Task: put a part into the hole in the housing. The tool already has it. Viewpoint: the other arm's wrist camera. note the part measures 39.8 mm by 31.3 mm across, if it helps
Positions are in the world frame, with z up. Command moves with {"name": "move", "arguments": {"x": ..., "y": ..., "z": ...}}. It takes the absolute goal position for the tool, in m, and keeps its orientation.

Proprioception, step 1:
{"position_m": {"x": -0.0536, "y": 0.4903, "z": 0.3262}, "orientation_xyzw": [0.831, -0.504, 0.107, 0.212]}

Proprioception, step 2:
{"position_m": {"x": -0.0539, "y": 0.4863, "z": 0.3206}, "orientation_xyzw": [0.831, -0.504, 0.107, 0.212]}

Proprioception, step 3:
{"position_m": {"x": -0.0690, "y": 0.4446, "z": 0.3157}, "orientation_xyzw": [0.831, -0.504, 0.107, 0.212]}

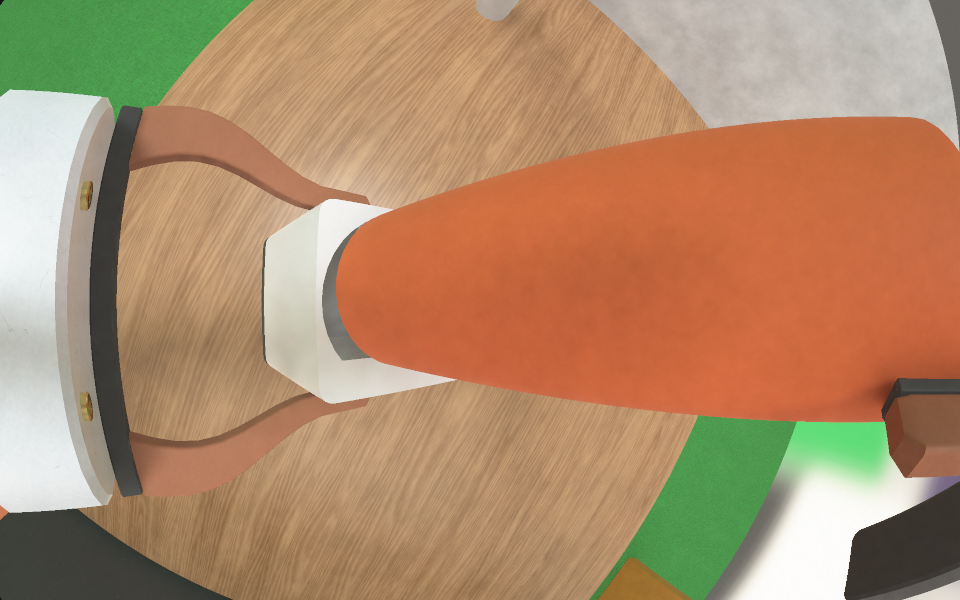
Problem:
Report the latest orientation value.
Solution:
[0.831, -0.504, 0.107, 0.212]

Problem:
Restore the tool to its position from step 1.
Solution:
{"name": "move", "arguments": {"x": -0.0536, "y": 0.4903, "z": 0.3262}}

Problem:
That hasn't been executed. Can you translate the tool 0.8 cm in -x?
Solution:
{"name": "move", "arguments": {"x": -0.0770, "y": 0.4446, "z": 0.3157}}
